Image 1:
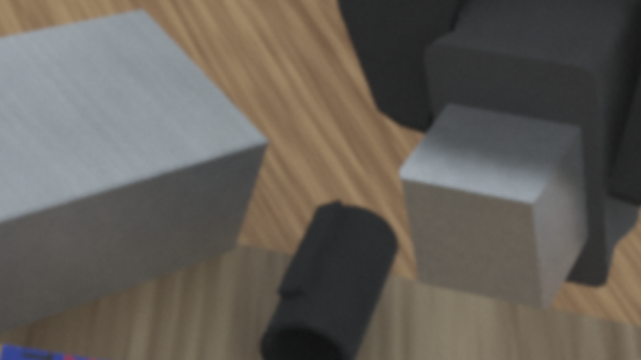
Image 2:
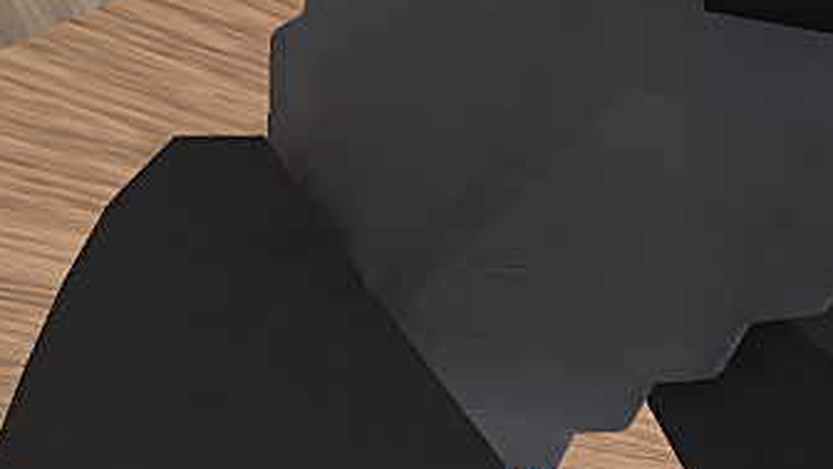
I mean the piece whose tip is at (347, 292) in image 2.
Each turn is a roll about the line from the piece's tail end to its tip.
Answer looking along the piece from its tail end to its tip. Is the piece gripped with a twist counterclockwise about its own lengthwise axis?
No

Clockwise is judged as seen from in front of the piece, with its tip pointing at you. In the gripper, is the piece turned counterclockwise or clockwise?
Counterclockwise
